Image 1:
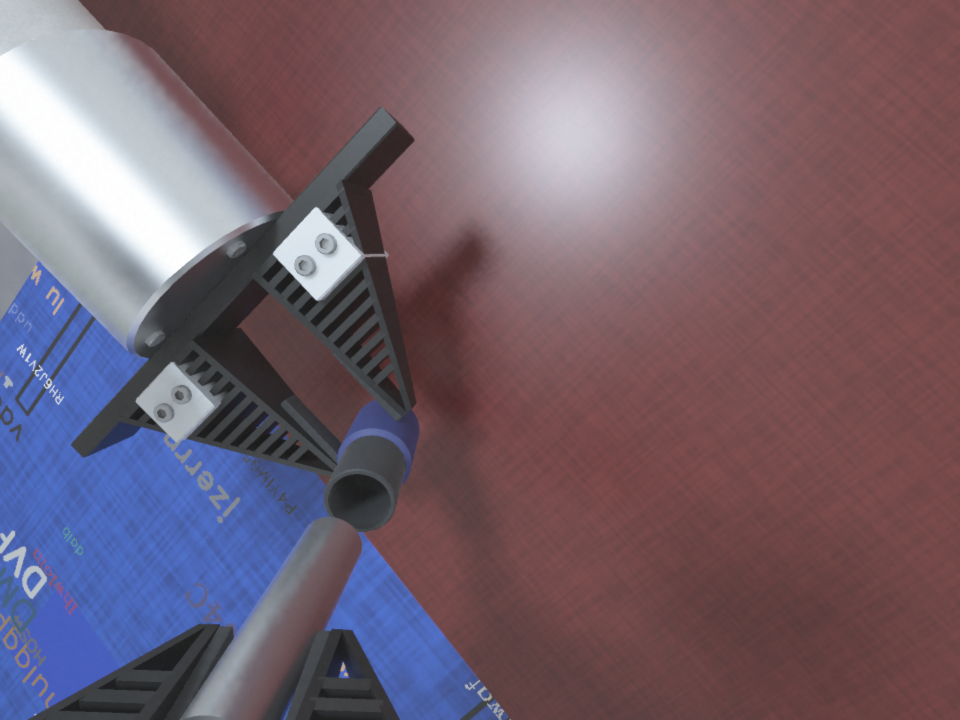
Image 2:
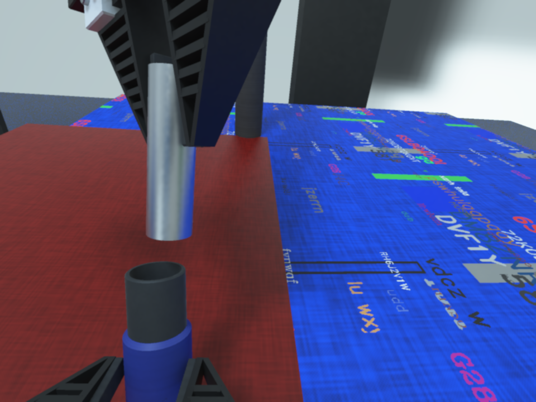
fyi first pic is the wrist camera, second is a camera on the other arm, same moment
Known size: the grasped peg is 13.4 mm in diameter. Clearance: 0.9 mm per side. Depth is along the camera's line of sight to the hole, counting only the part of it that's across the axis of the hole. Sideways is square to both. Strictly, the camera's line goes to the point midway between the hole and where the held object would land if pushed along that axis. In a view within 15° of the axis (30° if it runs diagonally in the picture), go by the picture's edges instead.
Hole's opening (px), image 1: (359, 501)
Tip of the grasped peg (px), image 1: (332, 542)
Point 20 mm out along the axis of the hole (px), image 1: (339, 554)
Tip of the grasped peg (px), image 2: (169, 233)
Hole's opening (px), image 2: (156, 270)
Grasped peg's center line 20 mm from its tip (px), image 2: (171, 167)
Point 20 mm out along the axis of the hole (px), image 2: (153, 207)
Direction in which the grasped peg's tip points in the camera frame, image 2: [-0.09, 0.98, 0.20]
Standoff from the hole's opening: 12.0 mm
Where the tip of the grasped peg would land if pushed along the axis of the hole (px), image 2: (170, 271)
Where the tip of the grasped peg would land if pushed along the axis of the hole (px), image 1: (345, 512)
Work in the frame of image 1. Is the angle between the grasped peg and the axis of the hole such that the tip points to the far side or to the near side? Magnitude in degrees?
3° to the near side
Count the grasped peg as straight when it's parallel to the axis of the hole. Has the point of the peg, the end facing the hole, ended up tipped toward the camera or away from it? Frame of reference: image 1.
Toward the camera
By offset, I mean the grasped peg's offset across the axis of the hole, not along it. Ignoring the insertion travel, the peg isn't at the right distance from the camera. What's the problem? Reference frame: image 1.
It's too far from the camera.
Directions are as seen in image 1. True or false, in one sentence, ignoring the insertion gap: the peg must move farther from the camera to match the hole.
False, it must not move farther from the camera.
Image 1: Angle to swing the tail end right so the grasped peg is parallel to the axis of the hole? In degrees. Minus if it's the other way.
5
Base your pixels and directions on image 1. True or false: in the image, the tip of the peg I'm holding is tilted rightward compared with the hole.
True
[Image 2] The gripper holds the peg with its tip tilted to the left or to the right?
The tip is tilted to the left.
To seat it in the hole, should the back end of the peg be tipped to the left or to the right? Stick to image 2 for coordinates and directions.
left
